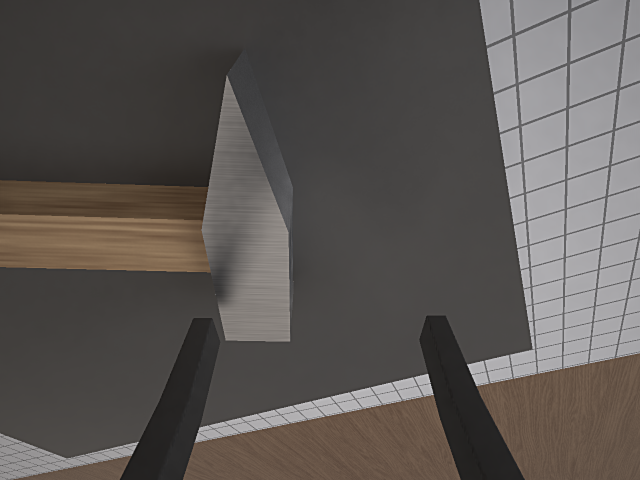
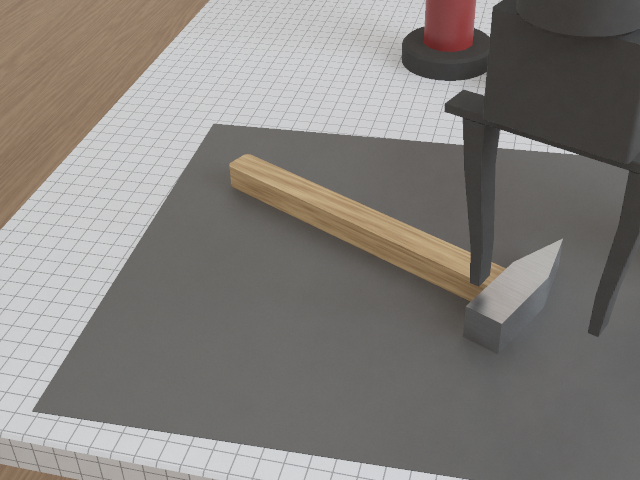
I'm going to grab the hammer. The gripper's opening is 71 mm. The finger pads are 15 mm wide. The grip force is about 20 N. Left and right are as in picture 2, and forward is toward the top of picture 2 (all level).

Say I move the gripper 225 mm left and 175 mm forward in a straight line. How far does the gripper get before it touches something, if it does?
All the way
